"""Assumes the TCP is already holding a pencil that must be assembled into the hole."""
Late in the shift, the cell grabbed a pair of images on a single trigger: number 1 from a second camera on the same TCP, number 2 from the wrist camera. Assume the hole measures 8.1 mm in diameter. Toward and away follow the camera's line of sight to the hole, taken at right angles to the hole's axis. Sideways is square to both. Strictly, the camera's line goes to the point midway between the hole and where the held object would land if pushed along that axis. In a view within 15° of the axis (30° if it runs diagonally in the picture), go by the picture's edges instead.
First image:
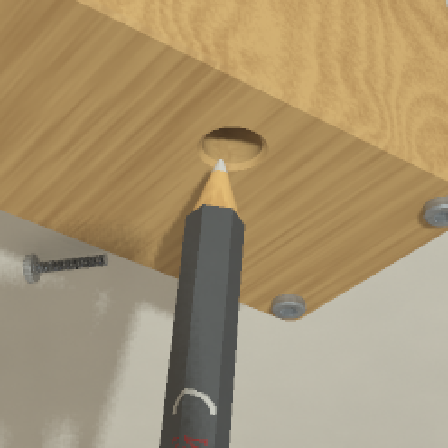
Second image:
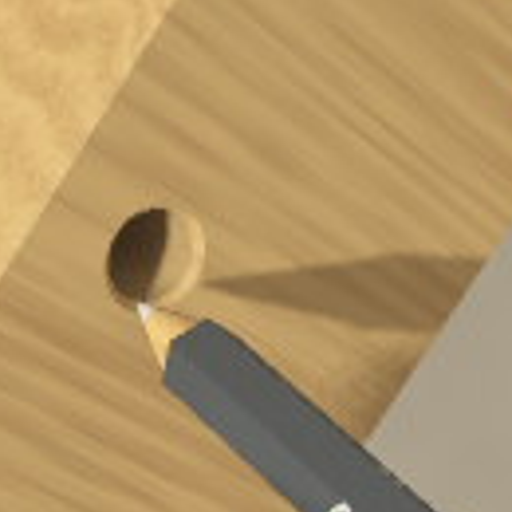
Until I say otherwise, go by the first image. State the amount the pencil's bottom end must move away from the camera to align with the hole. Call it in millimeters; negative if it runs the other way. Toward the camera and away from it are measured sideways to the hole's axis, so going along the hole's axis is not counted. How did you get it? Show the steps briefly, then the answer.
The first image: leading end at (220, 160), hole at (232, 149)
The second image: leading end at (142, 306), hole at (155, 259)
Let g be the gap along the axis, d the offset away from the first image's camera, and s the offset to the right in the first image
s ≈ -1.5 mm
In the first image it looks 1.4 mm out along the axis: 0.8 g + 0.6 d = 1.4
In the second image it looks 3.7 mm across the axis (down is positive): -0.64 d - 0.77 s = 3.7
Solving: g = 4.7 mm, d = -4.0 mm
Final answer: 4.0
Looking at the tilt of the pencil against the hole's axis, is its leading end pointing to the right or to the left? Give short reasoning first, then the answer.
Leading end at (220, 160)
30 mm back along its center line: (199, 388)
If it were straight, that would be at (222, 389)
The difference has a component of 22.3 px to the left
At about 9.4 px/mm, that's 22.3 / 9.4 = 2.4 mm
Its rear end leans asin(2.4 / 30) = 5° that way, so its leading end points to the right
Final answer: Right
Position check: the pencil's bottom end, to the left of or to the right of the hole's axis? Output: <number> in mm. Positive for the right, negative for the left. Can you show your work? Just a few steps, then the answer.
Leading end at (220, 160), hole at (232, 149)
Gap along the axis ≈ 4.8 mm
Pushed straight in, it lands at (220, 130)
Its miss has a component of 11.5 px to the left
Scale that way ≈ 7.64 px/mm
Offset = 11.5 / 7.64 = 1.5 mm
Final answer: -1.5
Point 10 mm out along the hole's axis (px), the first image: (233, 213)
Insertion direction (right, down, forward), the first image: [0.05, -0.72, 0.70]
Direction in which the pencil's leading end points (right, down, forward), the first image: [0.13, -0.71, 0.69]
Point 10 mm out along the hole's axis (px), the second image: (219, 305)
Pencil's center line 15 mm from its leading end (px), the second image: (240, 396)
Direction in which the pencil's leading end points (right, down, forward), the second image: [-0.56, -0.58, 0.59]
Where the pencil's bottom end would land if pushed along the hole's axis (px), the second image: (112, 284)
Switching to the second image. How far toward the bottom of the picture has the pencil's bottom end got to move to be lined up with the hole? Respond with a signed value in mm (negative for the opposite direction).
-3.7
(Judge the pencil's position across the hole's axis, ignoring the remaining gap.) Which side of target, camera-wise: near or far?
Near.
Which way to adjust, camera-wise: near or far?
Far.
